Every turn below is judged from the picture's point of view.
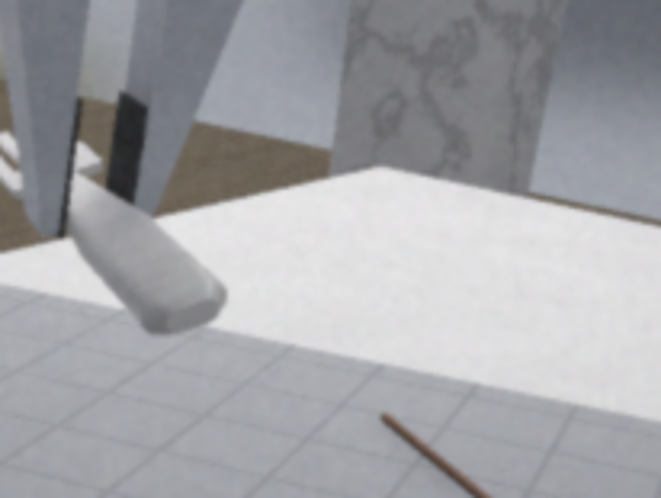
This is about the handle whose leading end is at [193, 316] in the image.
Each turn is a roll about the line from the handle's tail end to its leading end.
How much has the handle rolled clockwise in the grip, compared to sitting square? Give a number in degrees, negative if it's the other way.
-23
